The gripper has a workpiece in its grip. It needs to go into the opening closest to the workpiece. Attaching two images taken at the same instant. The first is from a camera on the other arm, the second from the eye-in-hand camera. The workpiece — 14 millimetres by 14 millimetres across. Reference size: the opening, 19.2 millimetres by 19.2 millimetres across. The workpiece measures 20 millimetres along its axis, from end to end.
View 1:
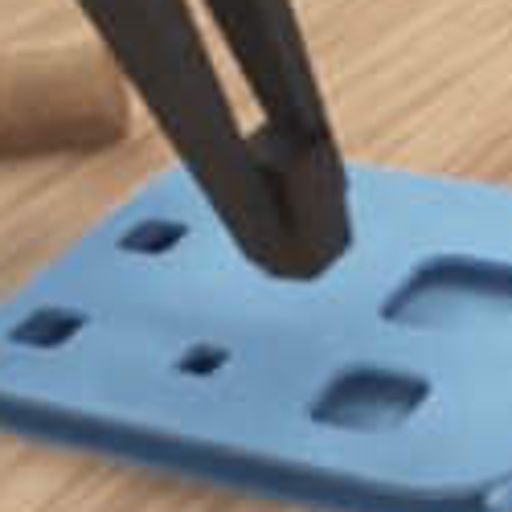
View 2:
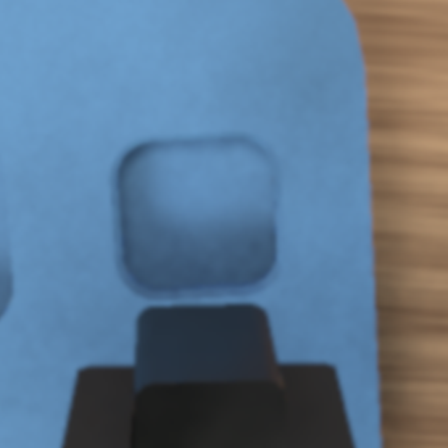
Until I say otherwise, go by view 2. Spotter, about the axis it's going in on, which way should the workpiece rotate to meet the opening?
Counterclockwise
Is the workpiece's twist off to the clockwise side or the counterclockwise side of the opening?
clockwise
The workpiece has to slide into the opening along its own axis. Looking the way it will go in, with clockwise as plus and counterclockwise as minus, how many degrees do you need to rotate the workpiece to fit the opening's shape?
-2°
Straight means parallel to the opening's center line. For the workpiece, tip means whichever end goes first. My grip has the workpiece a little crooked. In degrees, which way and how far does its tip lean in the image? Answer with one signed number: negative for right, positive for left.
2°
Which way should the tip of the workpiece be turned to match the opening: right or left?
Right
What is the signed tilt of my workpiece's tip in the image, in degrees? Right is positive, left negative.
-2°
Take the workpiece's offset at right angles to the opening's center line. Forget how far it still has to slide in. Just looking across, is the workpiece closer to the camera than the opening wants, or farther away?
farther away
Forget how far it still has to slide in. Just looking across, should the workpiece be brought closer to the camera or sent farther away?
closer
